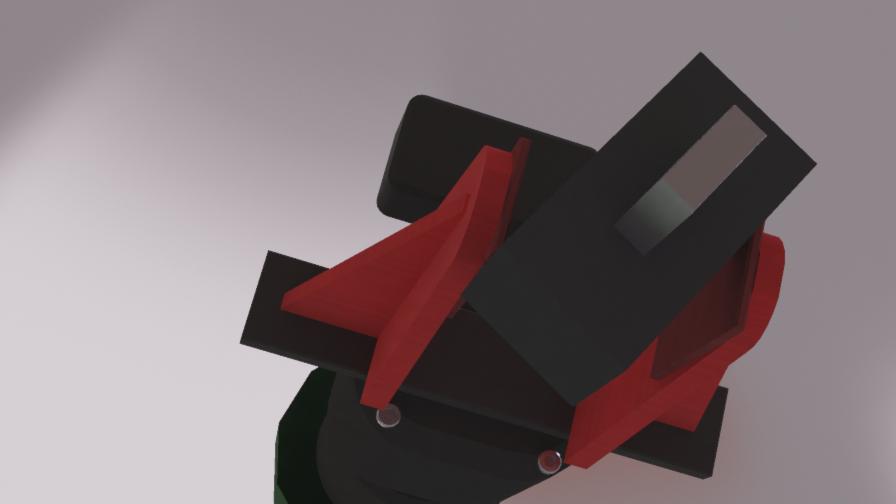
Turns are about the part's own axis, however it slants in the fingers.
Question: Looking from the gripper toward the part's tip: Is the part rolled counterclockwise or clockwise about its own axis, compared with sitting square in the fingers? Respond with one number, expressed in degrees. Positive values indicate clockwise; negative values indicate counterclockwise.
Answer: -29

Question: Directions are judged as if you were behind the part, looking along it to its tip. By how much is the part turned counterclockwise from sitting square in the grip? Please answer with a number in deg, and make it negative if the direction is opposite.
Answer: 29

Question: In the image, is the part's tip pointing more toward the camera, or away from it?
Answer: toward

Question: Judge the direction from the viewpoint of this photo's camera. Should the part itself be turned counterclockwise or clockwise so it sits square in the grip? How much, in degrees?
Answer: counterclockwise, 29°
